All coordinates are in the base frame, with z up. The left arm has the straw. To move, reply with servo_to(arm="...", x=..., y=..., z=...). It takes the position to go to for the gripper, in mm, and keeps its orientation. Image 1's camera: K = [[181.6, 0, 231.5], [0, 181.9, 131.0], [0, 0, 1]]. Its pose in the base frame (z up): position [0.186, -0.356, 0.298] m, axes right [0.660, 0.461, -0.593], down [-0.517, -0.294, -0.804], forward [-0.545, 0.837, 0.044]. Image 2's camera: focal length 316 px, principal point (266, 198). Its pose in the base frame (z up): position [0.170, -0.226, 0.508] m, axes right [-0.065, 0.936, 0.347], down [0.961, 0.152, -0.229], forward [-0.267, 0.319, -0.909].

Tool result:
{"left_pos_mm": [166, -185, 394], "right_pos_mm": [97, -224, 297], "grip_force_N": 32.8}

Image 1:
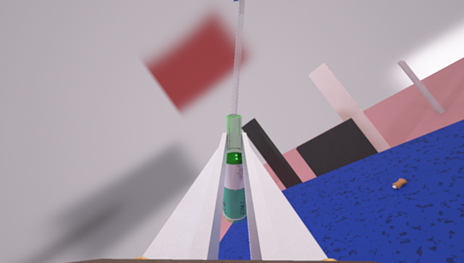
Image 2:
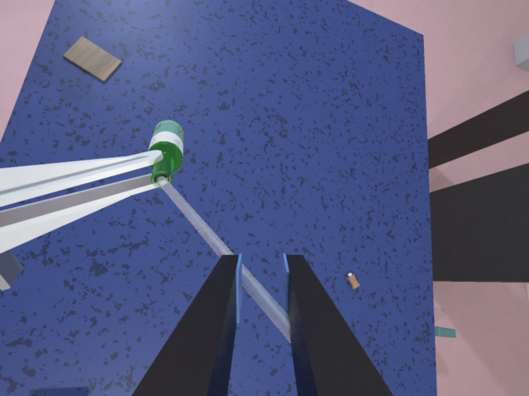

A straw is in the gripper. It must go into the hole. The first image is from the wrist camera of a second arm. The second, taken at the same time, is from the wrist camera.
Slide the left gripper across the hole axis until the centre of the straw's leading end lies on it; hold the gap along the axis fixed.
servo_to(arm="left", x=166, y=-185, z=394)
